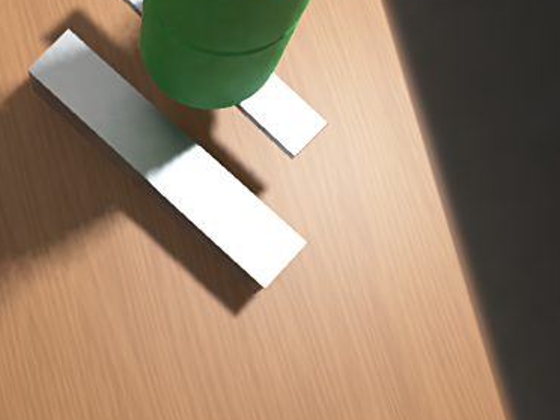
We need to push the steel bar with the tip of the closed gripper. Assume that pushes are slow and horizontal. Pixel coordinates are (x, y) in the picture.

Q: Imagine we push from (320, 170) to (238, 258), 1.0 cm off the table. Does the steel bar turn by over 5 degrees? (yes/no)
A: yes
